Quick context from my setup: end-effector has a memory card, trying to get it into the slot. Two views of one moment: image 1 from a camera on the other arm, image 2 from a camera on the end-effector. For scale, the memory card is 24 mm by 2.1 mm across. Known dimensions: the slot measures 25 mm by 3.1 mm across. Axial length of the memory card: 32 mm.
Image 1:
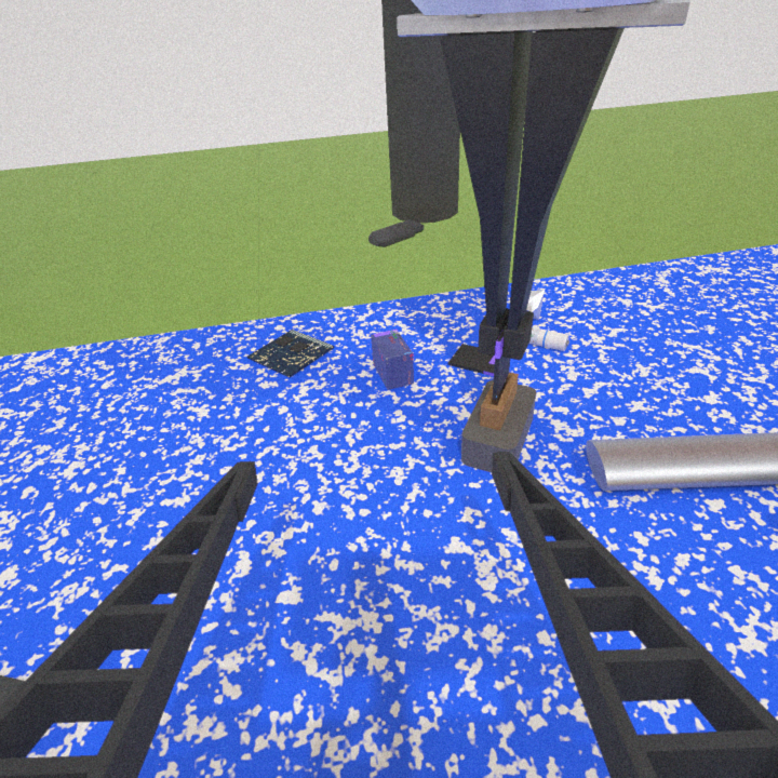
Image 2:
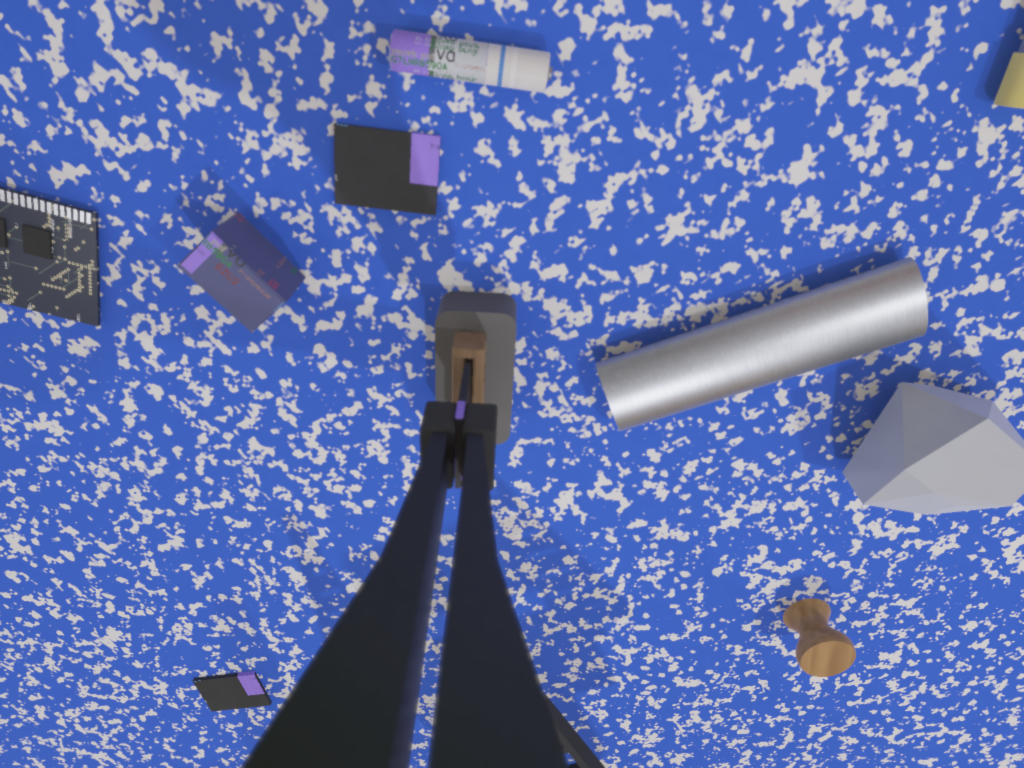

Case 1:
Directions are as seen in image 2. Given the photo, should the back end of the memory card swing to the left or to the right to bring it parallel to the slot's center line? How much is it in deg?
Right, 0.3 degrees
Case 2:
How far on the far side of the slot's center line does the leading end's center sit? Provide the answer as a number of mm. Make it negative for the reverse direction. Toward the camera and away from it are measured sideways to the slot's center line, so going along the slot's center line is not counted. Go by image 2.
-0.3
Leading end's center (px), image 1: (500, 385)
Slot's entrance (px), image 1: (500, 389)
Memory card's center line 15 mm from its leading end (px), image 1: (502, 360)
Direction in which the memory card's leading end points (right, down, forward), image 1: [0.06, 0.81, 0.58]
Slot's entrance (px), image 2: (467, 393)
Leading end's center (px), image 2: (467, 395)
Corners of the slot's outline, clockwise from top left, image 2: (463, 358), (473, 359), (471, 426), (462, 426)
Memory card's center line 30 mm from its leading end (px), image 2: (459, 450)
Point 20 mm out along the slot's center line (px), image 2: (462, 427)
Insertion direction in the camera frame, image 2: [0.01, -0.49, 0.87]
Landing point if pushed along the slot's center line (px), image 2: (467, 392)
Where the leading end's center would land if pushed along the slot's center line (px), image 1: (500, 388)
